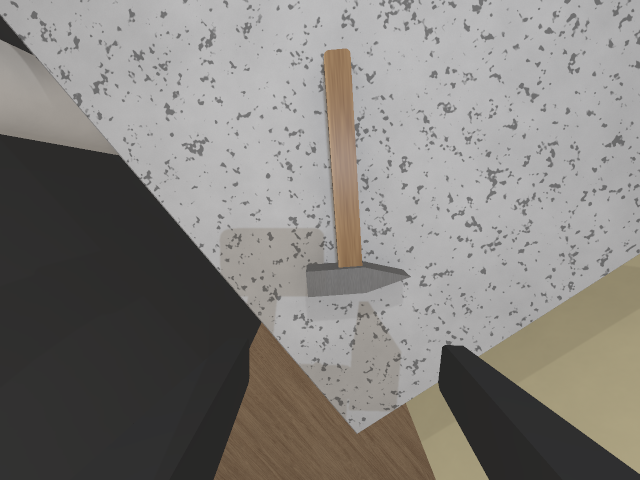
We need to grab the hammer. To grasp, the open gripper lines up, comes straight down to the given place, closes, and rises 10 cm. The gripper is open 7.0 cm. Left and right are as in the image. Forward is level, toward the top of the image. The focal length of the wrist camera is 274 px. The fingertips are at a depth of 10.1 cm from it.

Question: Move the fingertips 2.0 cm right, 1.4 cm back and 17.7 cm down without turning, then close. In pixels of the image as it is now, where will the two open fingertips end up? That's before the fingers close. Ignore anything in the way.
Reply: (315, 266) and (384, 268)

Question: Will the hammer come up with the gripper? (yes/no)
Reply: no
